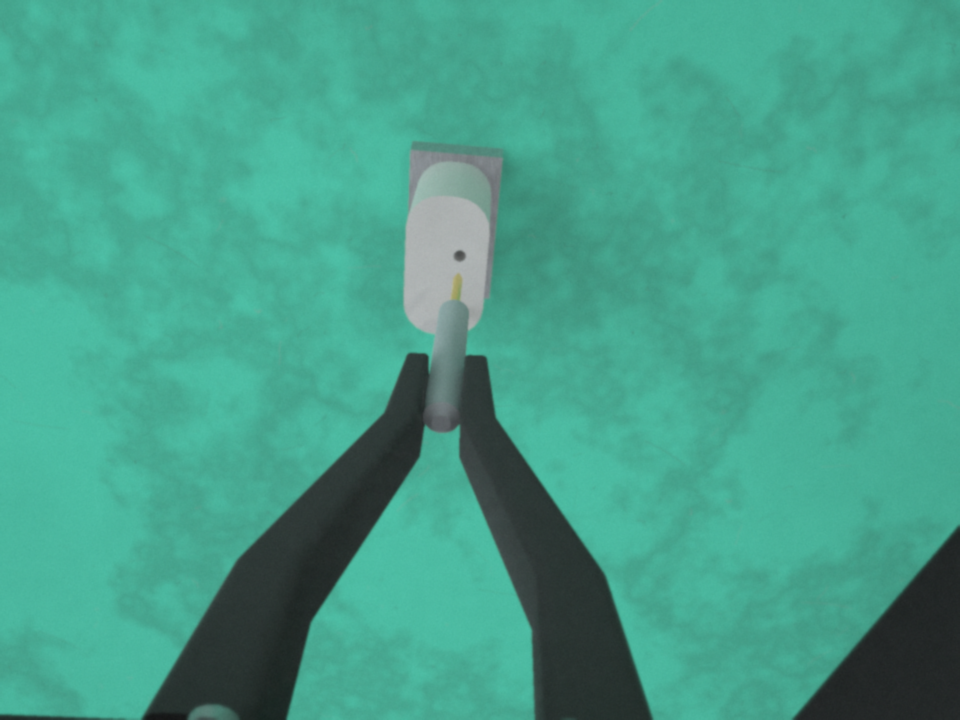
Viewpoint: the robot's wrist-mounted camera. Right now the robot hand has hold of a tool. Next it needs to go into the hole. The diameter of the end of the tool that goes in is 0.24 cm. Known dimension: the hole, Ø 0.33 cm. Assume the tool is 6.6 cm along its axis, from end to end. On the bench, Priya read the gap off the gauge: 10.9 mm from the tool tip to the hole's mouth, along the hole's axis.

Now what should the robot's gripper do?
It's lined up and straight, so push it straight in.
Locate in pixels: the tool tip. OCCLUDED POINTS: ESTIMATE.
[458, 273]
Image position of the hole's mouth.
[459, 256]
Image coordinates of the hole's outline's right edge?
[466, 257]
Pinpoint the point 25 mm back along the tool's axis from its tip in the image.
[453, 318]
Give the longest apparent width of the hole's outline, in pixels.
12 px
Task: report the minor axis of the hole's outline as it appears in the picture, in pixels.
11 px
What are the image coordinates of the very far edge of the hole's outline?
[459, 262]
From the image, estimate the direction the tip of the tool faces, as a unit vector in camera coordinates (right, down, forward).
[0.03, -0.51, 0.86]
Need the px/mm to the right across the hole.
3.7
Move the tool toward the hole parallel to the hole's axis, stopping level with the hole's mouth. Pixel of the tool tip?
[460, 256]
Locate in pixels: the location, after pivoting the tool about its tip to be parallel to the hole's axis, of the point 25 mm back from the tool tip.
[453, 318]
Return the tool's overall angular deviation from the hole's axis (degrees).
0°
